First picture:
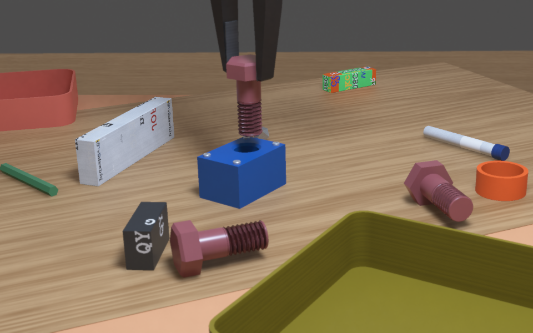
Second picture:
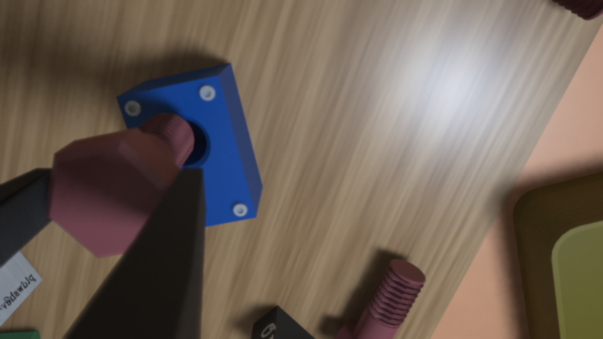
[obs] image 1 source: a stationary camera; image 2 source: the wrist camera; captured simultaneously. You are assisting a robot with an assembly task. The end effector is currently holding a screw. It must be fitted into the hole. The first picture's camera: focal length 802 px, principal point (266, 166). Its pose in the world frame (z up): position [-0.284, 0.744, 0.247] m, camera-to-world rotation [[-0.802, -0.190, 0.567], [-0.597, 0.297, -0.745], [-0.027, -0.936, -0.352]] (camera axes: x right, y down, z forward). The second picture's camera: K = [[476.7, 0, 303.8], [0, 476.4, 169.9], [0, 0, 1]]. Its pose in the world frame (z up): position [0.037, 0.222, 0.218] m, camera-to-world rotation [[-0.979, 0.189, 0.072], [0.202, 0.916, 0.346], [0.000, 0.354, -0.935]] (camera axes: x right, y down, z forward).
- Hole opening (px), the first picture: (246, 147)
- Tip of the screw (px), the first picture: (250, 133)
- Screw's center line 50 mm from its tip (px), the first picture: (248, 72)
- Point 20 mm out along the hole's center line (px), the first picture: (245, 123)
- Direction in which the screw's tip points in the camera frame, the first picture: [0.03, 0.94, 0.35]
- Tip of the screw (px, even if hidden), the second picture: (168, 137)
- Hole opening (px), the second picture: (180, 144)
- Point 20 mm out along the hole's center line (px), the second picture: (167, 160)
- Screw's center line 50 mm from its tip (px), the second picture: (121, 189)
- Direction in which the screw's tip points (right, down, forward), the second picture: [0.00, -0.35, 0.94]
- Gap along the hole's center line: 10.5 mm
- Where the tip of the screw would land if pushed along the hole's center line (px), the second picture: (175, 129)
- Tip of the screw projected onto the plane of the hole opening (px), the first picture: (250, 145)
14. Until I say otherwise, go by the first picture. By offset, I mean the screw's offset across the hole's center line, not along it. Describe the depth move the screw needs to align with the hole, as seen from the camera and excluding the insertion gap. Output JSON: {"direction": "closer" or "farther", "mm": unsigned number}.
{"direction": "closer", "mm": 4.9}
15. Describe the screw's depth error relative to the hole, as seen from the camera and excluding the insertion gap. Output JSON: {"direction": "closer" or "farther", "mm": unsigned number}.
{"direction": "farther", "mm": 4.9}
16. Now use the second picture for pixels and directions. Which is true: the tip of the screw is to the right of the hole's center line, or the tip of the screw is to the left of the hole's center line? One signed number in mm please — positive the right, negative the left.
-1.4
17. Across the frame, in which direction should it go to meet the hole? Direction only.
right
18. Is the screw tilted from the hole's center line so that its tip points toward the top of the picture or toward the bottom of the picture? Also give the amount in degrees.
0°
